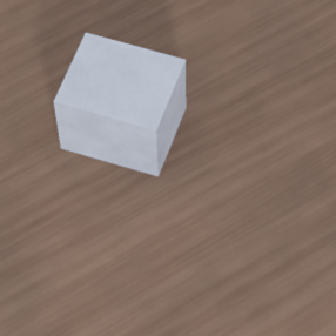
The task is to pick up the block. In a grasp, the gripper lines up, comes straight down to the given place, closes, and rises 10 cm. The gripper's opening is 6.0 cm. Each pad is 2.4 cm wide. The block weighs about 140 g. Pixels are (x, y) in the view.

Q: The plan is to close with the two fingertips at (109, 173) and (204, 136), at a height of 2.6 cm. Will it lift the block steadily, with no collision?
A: No
